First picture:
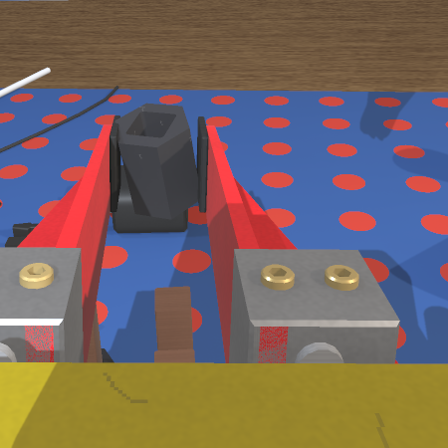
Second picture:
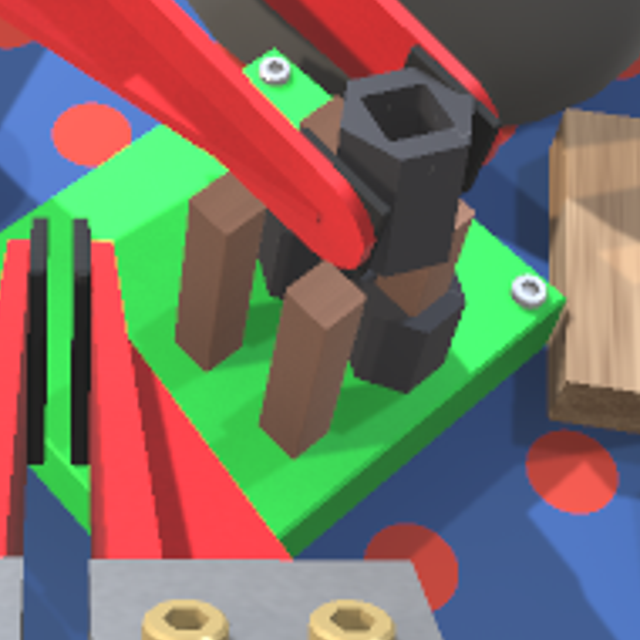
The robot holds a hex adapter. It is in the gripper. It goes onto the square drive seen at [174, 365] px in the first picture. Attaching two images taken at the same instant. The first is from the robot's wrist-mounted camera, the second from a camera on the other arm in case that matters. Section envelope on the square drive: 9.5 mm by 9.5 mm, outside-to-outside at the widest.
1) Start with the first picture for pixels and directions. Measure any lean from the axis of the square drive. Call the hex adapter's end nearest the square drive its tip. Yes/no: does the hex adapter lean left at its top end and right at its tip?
yes
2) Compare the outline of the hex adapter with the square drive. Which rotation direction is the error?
Clockwise
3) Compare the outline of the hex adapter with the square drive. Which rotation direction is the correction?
Counterclockwise
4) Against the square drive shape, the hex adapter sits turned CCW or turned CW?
CW
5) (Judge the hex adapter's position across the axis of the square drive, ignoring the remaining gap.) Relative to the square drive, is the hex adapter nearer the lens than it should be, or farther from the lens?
Farther
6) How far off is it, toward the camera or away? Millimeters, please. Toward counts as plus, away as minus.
-30.9 mm
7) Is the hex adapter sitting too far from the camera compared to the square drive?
Yes
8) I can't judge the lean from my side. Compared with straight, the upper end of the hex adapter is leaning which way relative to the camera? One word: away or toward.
toward
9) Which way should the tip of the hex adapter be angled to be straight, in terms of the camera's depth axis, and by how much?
Toward the camera, 10°
